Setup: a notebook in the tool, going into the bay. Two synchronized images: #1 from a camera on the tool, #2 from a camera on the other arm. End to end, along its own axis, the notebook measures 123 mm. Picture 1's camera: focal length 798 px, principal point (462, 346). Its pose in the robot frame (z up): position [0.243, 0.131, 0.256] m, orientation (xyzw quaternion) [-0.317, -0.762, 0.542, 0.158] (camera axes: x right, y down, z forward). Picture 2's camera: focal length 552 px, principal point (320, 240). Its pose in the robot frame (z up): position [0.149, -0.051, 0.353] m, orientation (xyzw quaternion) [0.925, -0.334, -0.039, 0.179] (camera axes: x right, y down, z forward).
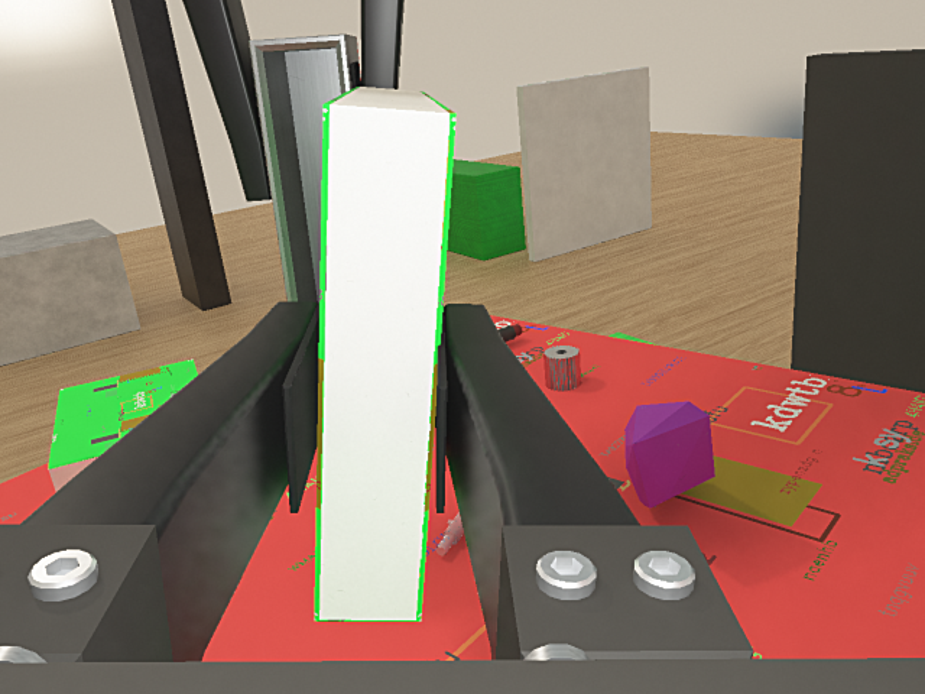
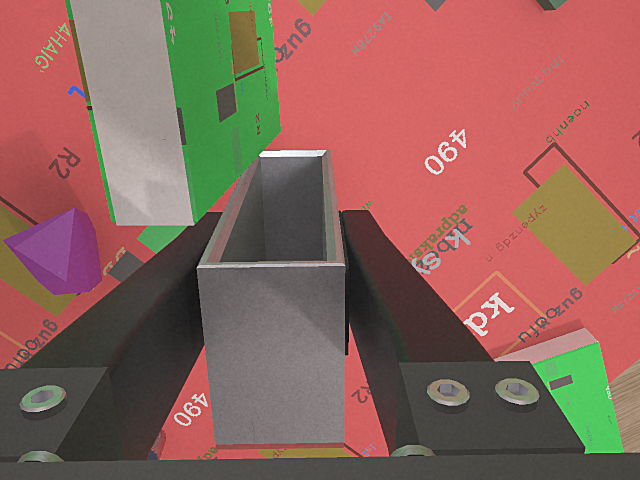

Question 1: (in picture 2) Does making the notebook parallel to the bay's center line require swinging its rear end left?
no
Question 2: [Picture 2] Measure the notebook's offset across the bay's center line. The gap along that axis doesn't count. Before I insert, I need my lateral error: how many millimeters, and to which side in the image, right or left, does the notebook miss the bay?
17.4 mm, left
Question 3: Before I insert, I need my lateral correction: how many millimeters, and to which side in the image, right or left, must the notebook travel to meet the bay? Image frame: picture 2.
17.4 mm, right
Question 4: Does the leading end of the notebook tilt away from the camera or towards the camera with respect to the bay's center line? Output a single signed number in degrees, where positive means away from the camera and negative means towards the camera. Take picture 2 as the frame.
1
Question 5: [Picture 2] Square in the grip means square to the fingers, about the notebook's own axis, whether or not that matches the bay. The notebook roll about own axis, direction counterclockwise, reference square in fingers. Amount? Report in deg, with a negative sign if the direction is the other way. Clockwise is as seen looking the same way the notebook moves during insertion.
-3
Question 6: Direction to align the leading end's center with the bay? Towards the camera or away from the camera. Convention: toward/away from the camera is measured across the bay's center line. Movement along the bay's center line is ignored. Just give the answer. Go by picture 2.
towards
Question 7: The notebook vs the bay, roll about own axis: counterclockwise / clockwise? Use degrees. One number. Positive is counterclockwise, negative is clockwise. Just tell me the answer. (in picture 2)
-8
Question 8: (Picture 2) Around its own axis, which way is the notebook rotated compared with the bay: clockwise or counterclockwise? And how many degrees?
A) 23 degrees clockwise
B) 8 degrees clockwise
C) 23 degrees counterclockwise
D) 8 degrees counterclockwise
B
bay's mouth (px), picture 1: (318, 206)
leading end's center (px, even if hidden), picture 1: (383, 239)
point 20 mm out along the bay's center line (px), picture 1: (309, 219)
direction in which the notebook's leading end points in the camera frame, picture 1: [-0.09, -0.33, 0.94]
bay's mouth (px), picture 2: (284, 189)
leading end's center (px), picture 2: (217, 168)
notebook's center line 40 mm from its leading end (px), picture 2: (198, 12)
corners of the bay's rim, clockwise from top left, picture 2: (260, 152), (321, 151), (327, 257), (216, 258)
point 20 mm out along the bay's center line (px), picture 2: (281, 112)
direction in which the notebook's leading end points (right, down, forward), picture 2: [0.05, 0.92, 0.39]
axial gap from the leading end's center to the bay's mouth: 3.2 mm
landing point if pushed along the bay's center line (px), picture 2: (218, 179)
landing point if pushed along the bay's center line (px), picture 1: (384, 237)
